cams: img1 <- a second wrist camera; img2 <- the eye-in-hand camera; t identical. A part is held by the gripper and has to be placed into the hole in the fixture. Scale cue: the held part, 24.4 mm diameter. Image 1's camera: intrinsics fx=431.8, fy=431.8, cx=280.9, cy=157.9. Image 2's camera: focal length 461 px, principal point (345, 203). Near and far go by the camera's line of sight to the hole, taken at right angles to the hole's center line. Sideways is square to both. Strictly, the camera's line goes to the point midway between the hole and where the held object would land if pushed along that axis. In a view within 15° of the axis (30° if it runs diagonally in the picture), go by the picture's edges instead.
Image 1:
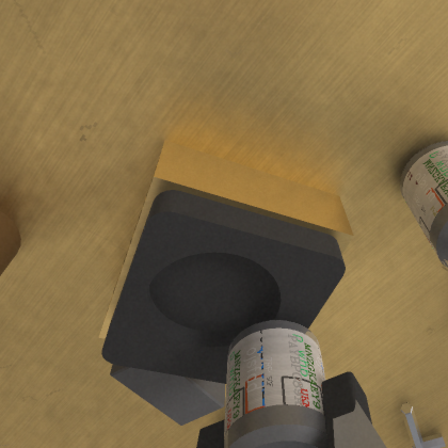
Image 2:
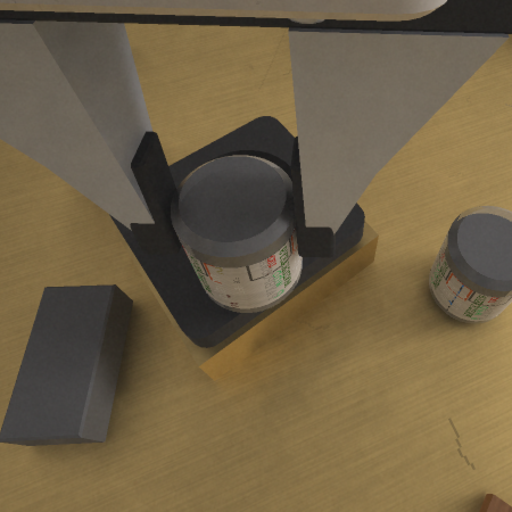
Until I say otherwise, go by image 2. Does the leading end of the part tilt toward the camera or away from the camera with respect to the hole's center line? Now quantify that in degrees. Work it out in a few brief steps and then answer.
If it were straight, the part would be seen about 25° from end-on
It's seen about 28° from end-on
Its back end leans 28 - 25 = 3° away from the camera, so its leading end points toward the camera
Final answer: 3° toward
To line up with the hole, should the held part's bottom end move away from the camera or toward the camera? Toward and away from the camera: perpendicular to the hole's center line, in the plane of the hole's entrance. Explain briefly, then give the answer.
Image 2: leading end at (252, 268), hole at (242, 198)
Image 1: leading end at (273, 347), hole at (214, 303)
Let g be the gap along the axis, d the offset away from image 2's camera, and s the offset to the right in image 2
s ≈ -3.0 mm
In image 2 it looks -17.3 mm out along the axis: 0.55 g + 0.83 d + 0.02 s = -17.3
In image 1 it looks 11.1 mm out along the axis: 0.74 g - 0.37 d - 0.55 s = 11.1
Solving: g = 1.8 mm, d = -22.0 mm
Final answer: away
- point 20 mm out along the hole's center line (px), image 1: (210, 377)
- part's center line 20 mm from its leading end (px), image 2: (241, 225)
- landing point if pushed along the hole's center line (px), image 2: (253, 271)
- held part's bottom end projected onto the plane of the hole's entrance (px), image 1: (273, 341)
